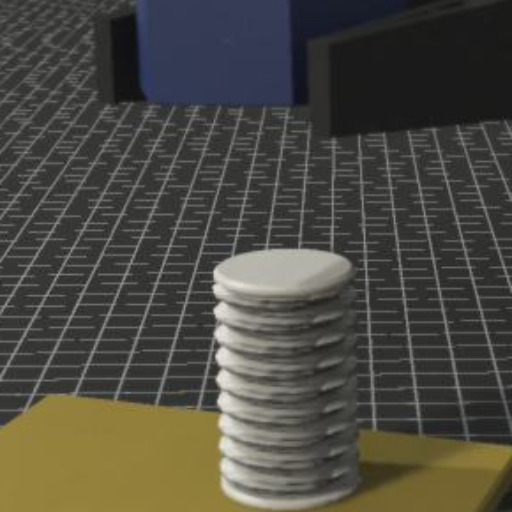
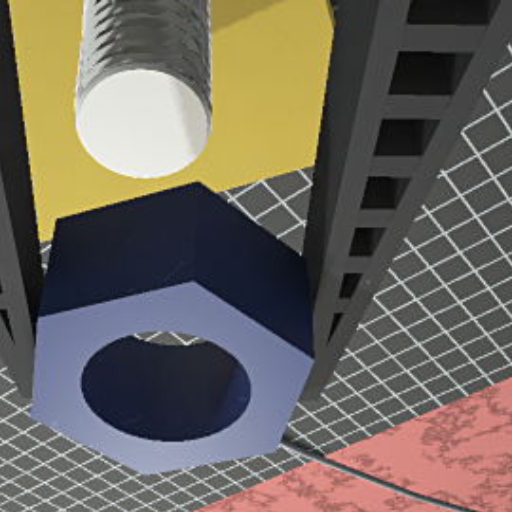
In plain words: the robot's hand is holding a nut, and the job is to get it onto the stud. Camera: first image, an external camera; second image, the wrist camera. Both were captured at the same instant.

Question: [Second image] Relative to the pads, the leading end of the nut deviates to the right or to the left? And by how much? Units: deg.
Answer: 3° right
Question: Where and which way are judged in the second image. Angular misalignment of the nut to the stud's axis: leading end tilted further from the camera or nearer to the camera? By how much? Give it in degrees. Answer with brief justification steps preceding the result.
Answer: If it were straight, the nut would be seen about 46° from end-on
It's seen about 44° from end-on
Its tail end leans 46 - 44 = 2° nearer to the camera, so its leading end points further from the camera
So: 2° further
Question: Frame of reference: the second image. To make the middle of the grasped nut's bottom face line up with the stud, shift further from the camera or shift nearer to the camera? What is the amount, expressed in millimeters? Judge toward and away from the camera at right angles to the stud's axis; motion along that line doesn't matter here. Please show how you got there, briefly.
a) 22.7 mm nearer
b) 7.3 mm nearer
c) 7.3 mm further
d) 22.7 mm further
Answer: The second image: leading end at [173, 291], stud at [143, 126]
The first image: leading end at [270, 89], stud at [284, 266]
Let g be the gap along the axis, d the offset away from the second image's camera, and s the offset to the right in the second image
s ≈ 5.4 mm
In the second image it looks 24.5 mm out along the axis: 0.61 g + 0.79 d - 0.02 s = 24.5
In the first image it looks 27.1 mm out along the axis: 0.96 g - 0.2 d - 0.19 s = 27.1
Solving: g = 30.8 mm, d = 7.3 mm
So: b
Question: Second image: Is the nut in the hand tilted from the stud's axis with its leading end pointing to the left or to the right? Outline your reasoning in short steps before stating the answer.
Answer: Leading end at [173, 291]
20 mm back along its center line: [166, 388]
If it were straight, that would be at [172, 391]
The difference has a component of 6.3 px to the left
At about 6.83 px/mm, that's 6.3 / 6.83 = 0.9 mm
Its tail end leans asin(0.9 / 20) = 3° that way, so its leading end points to the right
So: Right
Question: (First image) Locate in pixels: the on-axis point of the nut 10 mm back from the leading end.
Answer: [268, 24]
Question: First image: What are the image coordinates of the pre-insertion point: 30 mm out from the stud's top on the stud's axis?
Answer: [278, 84]
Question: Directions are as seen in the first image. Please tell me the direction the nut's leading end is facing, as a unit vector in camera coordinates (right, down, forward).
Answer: [0.03, 0.99, 0.16]
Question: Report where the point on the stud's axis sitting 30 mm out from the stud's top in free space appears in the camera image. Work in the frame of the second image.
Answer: [139, 252]
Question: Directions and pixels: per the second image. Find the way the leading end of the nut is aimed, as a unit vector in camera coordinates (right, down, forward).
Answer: [0.03, -0.81, 0.59]
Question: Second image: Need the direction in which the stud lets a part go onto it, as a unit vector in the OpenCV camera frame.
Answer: [-0.01, -0.83, 0.56]
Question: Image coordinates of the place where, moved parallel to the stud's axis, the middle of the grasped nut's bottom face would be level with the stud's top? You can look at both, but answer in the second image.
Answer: [173, 163]
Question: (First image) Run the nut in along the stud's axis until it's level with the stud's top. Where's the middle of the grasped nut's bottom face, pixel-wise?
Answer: [276, 282]
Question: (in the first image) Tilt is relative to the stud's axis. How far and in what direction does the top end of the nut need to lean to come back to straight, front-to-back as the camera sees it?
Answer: 3° toward the camera
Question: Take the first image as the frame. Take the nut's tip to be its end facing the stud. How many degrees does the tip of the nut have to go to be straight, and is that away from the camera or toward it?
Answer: 3°, away from the camera
